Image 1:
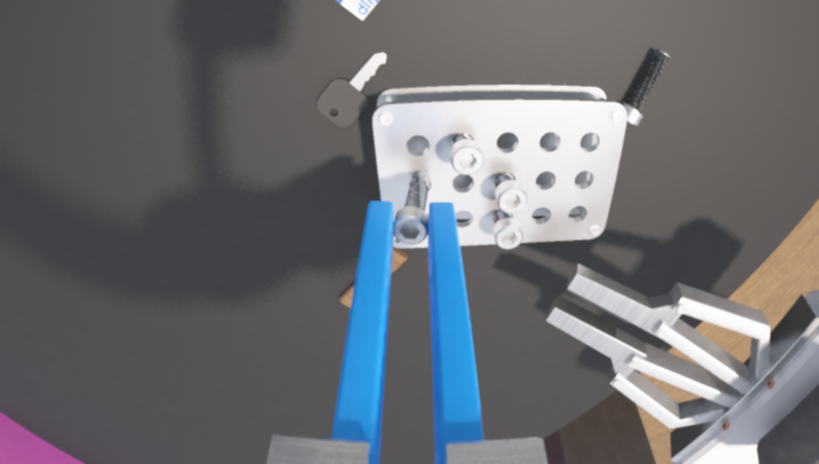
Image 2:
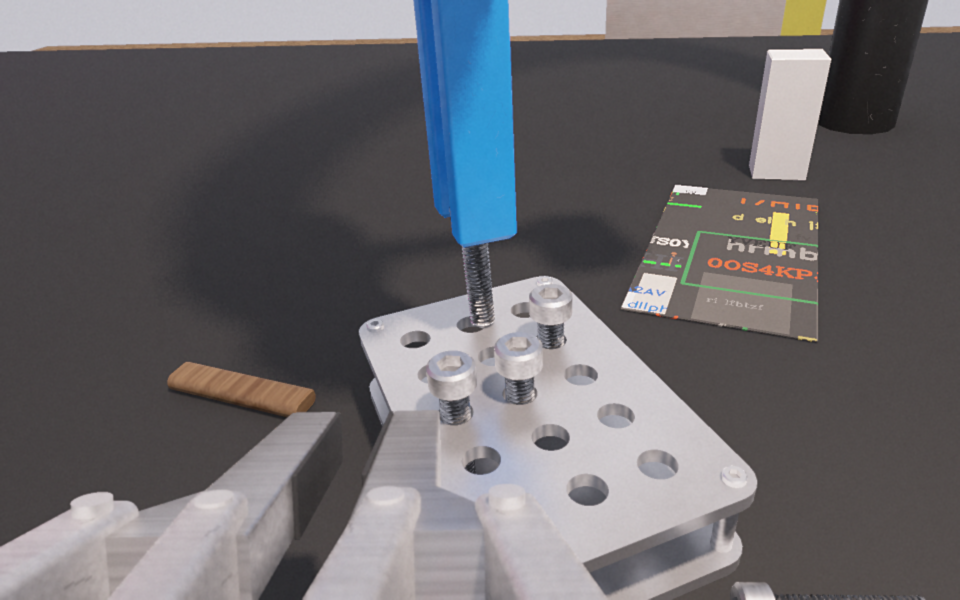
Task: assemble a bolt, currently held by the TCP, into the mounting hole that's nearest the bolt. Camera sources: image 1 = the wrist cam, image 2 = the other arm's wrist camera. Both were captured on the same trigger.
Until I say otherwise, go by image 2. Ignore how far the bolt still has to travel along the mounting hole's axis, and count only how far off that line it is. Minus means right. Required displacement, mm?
3.6 mm
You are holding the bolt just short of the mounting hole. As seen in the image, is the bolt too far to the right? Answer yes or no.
Yes
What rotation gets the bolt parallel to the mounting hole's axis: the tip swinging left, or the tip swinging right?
Left
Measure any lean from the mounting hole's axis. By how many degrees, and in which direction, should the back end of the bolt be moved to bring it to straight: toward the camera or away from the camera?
6°, toward the camera
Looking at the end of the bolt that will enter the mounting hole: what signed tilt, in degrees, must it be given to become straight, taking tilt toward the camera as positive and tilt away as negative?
-6°
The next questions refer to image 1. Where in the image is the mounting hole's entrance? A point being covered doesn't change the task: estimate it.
(420, 185)
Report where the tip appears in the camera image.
(421, 178)
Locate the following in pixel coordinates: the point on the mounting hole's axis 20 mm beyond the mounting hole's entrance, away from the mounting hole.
(420, 210)
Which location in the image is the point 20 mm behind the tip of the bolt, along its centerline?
(415, 203)
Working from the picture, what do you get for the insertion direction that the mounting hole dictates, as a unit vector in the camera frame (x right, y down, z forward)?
[0.01, -0.58, 0.81]
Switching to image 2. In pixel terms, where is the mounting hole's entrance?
(471, 324)
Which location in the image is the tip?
(482, 320)
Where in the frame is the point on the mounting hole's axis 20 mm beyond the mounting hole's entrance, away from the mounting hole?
(467, 268)
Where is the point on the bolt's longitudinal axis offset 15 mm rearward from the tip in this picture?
(478, 277)
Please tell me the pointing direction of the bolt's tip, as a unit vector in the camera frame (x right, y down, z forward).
[0.10, 0.90, 0.43]
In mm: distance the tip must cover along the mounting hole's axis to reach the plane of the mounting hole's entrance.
0.6 mm
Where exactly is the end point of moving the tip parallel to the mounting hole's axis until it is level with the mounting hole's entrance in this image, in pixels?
(482, 322)
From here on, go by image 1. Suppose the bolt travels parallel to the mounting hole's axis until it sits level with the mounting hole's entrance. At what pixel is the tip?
(421, 177)
